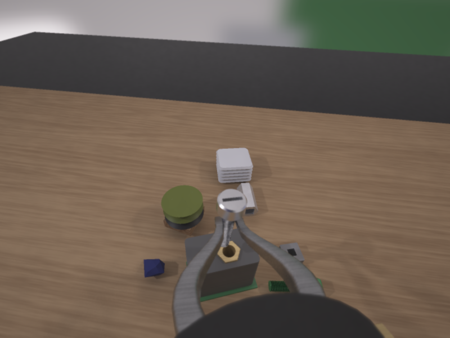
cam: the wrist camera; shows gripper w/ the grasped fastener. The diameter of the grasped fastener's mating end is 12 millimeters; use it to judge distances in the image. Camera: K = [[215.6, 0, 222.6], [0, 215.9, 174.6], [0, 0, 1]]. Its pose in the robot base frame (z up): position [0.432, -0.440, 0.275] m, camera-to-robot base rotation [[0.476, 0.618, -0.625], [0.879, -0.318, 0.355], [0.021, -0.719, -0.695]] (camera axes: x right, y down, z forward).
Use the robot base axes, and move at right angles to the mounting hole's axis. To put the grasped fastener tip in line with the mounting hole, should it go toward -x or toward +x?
+x
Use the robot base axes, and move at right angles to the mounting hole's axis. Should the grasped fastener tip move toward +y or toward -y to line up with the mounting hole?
+y
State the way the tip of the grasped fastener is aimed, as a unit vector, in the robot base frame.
[-0.04, -0.08, -1.00]
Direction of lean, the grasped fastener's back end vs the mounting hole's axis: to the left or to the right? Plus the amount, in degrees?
right, 5°
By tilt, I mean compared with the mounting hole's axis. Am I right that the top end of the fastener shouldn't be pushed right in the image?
Yes
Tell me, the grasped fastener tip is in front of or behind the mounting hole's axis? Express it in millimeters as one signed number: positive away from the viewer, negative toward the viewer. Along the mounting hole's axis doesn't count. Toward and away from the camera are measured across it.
-0.6
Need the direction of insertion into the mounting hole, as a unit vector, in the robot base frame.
[0.00, 0.00, -1.00]
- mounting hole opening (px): [229, 251]
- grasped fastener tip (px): [223, 241]
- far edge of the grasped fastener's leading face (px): [223, 236]
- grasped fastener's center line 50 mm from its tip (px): [230, 209]
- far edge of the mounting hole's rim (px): [229, 244]
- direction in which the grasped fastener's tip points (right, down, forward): [-0.11, 0.72, 0.69]
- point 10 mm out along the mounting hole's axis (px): [229, 246]
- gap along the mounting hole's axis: 18.7 mm
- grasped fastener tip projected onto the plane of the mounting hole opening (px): [222, 251]
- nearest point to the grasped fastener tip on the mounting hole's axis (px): [229, 241]
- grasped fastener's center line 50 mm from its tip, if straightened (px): [224, 209]
